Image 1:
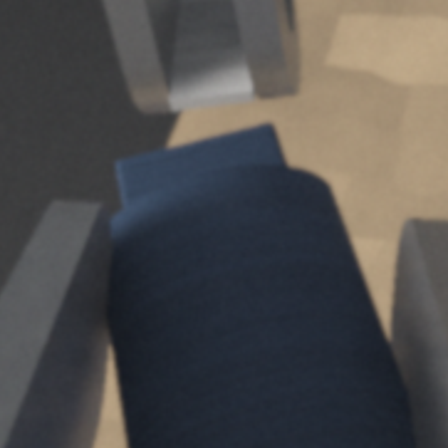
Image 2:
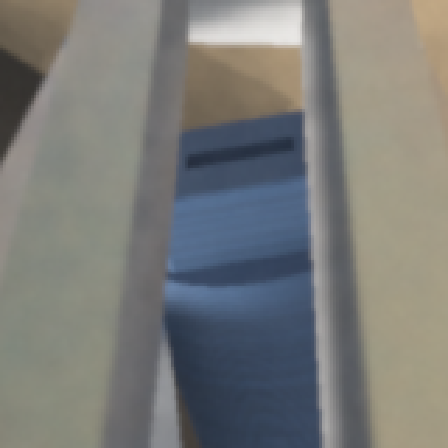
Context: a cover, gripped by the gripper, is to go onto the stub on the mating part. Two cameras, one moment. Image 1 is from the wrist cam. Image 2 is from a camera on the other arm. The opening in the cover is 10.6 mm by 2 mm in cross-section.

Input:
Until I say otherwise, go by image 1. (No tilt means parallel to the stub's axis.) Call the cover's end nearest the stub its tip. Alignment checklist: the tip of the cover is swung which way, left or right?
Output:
left
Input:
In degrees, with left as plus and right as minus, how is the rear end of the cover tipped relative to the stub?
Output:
-12°
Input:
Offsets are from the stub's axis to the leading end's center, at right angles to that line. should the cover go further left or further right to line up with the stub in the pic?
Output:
further right
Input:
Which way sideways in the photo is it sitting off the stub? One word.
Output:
left
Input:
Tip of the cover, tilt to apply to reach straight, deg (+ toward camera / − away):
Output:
6°
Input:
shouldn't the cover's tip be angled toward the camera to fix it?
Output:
yes
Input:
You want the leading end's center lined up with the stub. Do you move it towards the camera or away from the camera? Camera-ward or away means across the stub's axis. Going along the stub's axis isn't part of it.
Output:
away
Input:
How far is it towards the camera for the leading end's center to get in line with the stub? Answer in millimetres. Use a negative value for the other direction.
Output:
-1
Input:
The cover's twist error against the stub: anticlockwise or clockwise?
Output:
The twist error is clockwise.
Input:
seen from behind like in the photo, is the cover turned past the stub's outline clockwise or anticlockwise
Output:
clockwise
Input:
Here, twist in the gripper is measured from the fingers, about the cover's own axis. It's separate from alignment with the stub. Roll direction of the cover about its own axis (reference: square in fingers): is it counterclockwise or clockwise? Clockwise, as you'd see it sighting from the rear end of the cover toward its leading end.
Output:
counterclockwise
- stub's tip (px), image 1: [211, 101]
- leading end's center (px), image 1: [201, 171]
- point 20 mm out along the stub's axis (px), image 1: [204, 223]
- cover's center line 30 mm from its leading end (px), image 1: [253, 369]
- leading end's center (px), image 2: [239, 152]
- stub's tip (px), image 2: [244, 37]
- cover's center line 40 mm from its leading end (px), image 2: [318, 421]
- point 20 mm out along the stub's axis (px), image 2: [241, 190]
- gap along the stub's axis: 13 mm
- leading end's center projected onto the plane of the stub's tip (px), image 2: [241, 48]
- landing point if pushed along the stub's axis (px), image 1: [207, 92]
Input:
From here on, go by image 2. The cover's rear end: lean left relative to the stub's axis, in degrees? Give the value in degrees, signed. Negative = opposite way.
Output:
-13
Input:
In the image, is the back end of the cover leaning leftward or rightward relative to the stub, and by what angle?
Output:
Rightward, 13°
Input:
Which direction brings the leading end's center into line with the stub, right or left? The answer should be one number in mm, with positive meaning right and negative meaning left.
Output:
0
